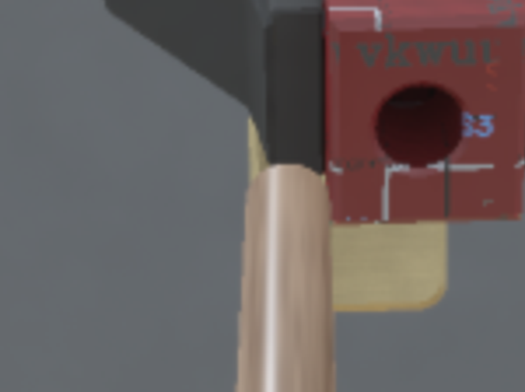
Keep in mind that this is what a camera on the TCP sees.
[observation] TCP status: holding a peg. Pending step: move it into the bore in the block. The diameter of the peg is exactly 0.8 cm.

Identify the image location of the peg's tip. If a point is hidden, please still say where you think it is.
[287, 197]
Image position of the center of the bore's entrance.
[420, 129]
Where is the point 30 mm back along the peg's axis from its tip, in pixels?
[286, 361]
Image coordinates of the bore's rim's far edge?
[426, 169]
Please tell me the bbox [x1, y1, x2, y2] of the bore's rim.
[376, 87, 465, 170]
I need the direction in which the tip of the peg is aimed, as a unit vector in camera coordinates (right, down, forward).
[0.01, -0.55, 0.84]
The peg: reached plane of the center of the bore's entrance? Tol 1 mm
No
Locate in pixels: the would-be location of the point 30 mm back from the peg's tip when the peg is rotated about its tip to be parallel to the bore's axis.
[300, 352]
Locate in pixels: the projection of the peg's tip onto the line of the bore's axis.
[432, 180]
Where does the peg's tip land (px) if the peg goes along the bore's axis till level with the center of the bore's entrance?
[283, 145]
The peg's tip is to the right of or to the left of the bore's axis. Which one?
Left
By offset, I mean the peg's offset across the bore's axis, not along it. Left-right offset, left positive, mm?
14 mm
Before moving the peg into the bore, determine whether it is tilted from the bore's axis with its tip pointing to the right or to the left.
Right
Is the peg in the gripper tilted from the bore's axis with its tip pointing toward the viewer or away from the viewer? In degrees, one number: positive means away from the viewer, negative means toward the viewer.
-1
